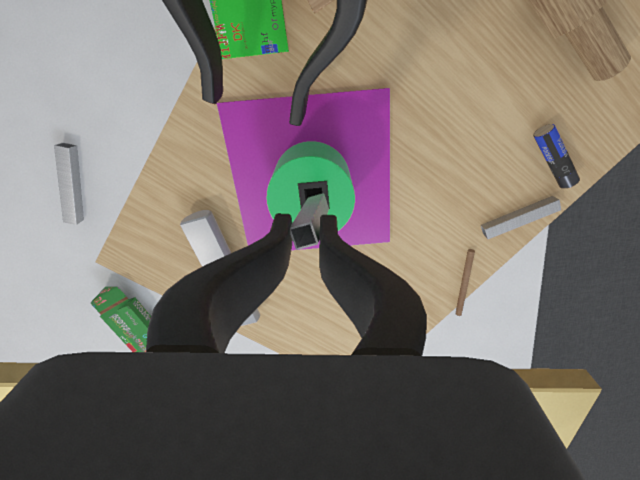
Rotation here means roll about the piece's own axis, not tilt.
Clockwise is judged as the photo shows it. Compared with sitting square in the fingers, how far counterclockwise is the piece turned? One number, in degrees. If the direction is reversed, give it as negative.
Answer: +19
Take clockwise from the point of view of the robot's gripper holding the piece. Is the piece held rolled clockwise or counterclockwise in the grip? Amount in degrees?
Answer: counterclockwise, 19°
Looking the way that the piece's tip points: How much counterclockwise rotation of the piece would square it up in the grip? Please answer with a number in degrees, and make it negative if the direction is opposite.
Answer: -19
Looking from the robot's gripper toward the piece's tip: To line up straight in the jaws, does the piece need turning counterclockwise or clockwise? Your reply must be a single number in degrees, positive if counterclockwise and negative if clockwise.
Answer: -19
